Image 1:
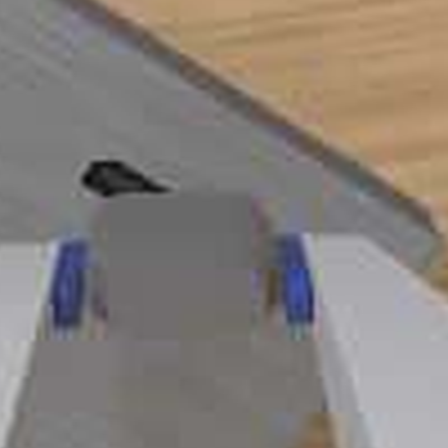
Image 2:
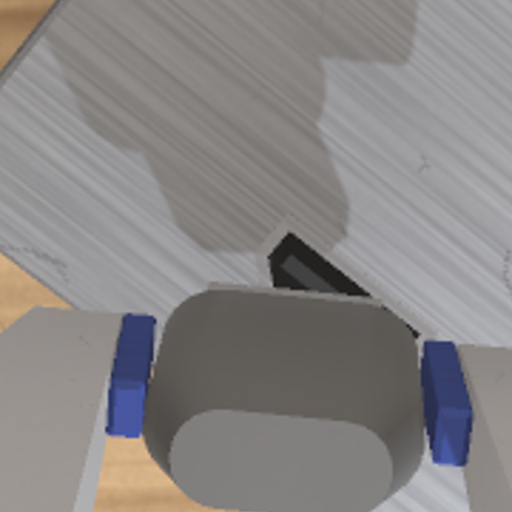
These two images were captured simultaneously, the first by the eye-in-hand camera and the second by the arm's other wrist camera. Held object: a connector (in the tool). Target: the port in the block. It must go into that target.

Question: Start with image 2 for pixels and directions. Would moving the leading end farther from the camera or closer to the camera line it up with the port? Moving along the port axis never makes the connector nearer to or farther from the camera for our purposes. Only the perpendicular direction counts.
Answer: farther

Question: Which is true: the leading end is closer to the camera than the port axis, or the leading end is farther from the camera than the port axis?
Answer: closer

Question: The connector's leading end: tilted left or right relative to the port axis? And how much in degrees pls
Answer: right, 2°

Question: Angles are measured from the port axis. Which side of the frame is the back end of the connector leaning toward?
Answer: Left

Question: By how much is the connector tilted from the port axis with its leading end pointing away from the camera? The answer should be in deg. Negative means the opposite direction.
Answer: -1

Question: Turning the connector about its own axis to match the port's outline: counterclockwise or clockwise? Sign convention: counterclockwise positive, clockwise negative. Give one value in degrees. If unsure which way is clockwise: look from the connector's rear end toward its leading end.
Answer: -34

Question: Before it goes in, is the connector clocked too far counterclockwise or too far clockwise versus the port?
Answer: counterclockwise

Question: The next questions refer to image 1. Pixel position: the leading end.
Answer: x=174, y=210

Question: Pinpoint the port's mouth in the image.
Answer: x=141, y=197

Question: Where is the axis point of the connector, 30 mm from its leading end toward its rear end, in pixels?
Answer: x=187, y=297

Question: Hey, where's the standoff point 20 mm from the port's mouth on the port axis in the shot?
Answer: x=138, y=252

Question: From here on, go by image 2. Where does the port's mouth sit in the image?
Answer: x=337, y=303

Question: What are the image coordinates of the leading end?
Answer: x=293, y=315

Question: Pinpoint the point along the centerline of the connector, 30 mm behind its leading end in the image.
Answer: x=281, y=459

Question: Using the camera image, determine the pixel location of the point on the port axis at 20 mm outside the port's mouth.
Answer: x=346, y=385

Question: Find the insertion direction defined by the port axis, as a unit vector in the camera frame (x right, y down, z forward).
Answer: [-0.01, -0.33, 0.94]

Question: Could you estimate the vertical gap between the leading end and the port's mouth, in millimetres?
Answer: 4.8 mm

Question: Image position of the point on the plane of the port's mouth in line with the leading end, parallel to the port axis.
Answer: x=292, y=297

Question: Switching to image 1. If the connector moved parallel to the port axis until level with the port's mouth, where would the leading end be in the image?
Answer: x=174, y=198

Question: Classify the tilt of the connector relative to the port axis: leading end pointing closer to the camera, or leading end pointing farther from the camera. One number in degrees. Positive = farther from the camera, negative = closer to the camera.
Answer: 1
